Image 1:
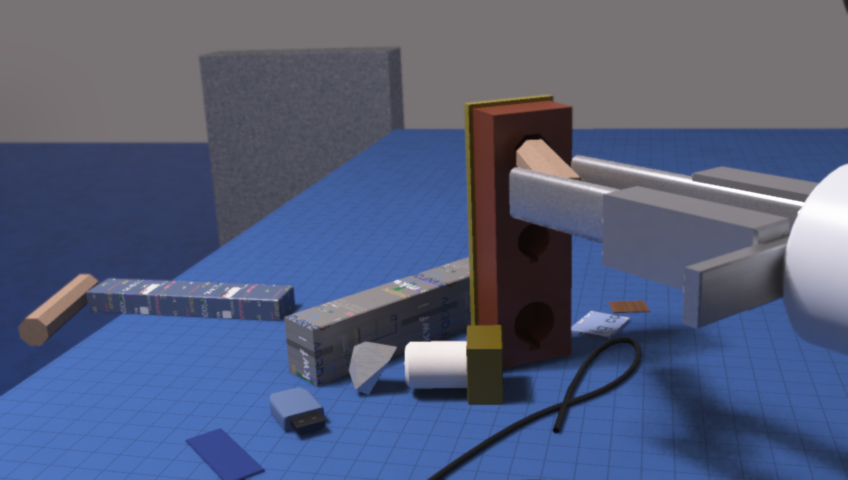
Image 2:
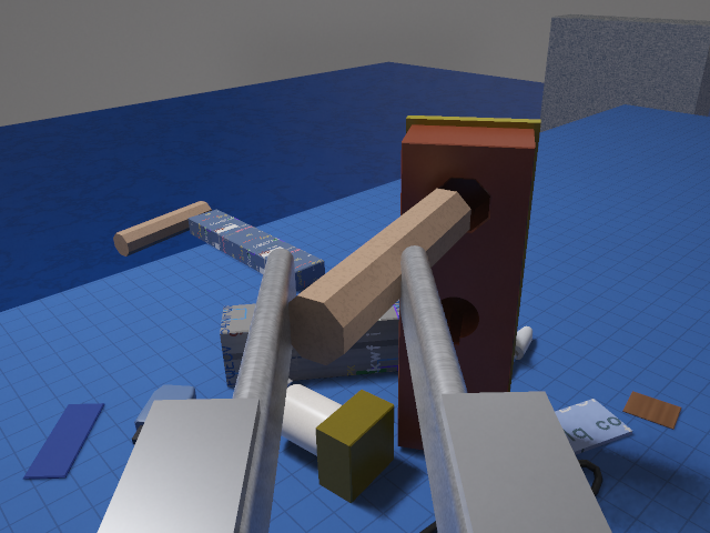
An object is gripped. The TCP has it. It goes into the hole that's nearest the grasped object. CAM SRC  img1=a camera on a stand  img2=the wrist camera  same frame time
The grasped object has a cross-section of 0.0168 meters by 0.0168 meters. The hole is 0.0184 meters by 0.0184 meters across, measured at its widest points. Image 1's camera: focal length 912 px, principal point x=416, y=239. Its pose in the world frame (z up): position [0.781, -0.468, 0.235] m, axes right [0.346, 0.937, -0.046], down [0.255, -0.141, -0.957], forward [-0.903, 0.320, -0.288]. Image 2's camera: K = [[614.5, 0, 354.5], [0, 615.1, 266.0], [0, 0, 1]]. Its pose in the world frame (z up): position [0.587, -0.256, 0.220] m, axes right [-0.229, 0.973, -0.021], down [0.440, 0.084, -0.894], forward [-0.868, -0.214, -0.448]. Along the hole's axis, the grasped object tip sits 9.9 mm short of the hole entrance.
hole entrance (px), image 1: x=532, y=153
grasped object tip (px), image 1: x=534, y=157
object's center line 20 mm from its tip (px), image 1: x=542, y=166
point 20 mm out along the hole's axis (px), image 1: x=552, y=160
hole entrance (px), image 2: x=461, y=205
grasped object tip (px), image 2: x=445, y=214
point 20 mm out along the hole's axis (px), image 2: x=456, y=228
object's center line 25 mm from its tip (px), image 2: x=412, y=243
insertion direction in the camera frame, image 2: [0.23, -0.44, 0.87]
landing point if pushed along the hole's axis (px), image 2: x=448, y=203
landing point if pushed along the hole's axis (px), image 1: x=524, y=153
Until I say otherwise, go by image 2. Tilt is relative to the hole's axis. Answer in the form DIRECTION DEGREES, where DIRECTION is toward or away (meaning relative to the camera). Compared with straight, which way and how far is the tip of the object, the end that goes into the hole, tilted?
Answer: toward 3
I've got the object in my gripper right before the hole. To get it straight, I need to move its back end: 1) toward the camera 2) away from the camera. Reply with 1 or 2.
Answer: 1
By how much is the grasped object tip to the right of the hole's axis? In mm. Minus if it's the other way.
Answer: -4
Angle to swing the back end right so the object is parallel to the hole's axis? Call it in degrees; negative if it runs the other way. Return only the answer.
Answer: +17
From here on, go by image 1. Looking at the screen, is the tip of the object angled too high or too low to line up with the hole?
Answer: Too high
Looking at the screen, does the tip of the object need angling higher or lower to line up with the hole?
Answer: Lower
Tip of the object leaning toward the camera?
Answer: No
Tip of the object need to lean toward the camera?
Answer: Yes
